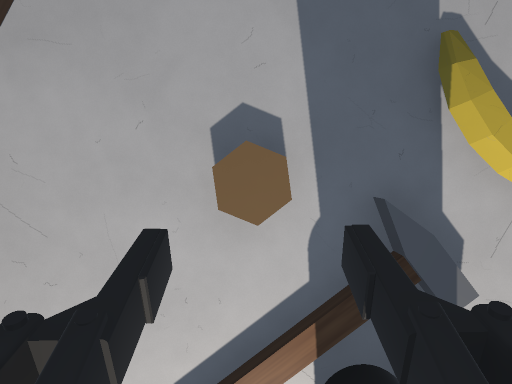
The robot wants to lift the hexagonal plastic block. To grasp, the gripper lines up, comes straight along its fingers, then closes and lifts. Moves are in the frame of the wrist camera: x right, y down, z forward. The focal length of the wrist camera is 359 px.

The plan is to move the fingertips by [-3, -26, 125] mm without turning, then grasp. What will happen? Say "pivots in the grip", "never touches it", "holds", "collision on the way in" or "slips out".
holds

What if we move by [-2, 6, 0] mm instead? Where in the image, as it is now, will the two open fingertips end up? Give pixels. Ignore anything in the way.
[165, 267] and [337, 264]

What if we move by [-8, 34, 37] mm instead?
[172, 312] and [303, 309]

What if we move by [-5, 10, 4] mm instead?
[158, 275] and [325, 272]

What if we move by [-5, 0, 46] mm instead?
[182, 233] and [307, 230]

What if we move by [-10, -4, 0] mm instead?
[140, 235] and [312, 232]

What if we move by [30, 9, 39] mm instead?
[258, 255] and [388, 253]

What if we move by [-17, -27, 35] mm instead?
[151, 174] and [285, 172]
